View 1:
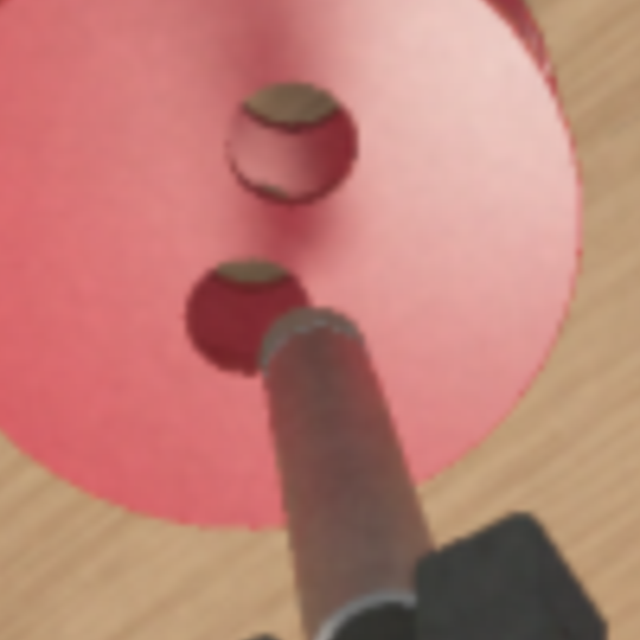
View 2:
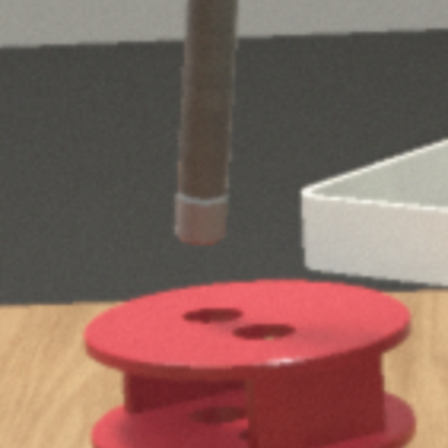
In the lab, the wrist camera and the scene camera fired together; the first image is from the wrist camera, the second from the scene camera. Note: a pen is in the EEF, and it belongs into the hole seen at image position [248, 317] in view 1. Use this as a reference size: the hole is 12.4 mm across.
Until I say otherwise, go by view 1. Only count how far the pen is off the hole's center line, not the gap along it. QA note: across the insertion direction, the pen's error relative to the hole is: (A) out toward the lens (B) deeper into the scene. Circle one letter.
A

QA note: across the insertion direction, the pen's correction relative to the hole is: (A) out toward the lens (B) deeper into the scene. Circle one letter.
B

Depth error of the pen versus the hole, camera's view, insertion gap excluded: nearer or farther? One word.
nearer

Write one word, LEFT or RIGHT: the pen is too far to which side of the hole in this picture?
RIGHT

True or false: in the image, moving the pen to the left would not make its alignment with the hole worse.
True

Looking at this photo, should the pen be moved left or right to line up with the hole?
It should be moved left.

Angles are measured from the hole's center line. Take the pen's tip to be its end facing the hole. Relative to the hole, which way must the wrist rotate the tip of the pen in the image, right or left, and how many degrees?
Right, 2.6 degrees

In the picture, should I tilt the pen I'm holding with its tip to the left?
No

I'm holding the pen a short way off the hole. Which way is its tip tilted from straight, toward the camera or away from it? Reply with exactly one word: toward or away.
away

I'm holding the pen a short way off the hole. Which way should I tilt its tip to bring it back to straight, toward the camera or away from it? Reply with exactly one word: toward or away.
toward
